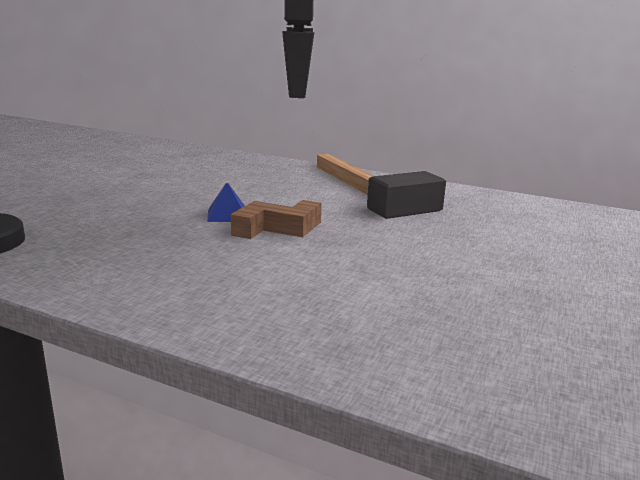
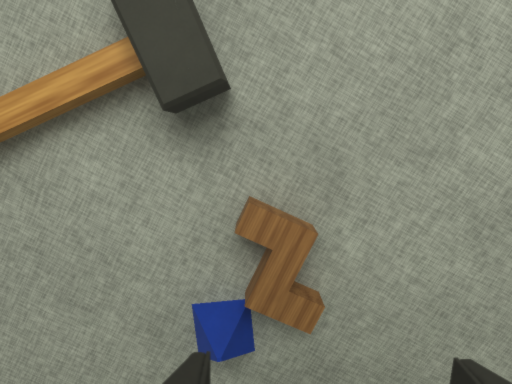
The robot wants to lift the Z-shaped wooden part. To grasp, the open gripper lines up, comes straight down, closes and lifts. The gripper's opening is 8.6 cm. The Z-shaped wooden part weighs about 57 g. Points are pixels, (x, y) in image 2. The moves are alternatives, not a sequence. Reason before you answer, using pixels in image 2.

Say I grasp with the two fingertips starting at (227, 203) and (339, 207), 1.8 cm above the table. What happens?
Way in: clear.
The fingers overlap it by 0.9 cm from their tips.
They meet a corner or a slope.
That's too steep for friction to hold.
Answer: It slips out as the fingers close.

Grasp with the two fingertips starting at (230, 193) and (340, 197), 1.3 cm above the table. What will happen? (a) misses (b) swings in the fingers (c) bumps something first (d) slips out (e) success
Way in: clear.
The fingers overlap it by 1.4 cm from their tips.
They meet a corner or a slope.
That's too steep for friction to hold.
Answer: d

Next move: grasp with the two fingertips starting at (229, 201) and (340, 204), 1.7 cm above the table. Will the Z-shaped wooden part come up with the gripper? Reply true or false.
Way in: clear.
The fingers overlap it by 0.9 cm from their tips.
They meet a corner or a slope.
That's too steep for friction to hold.
Answer: false
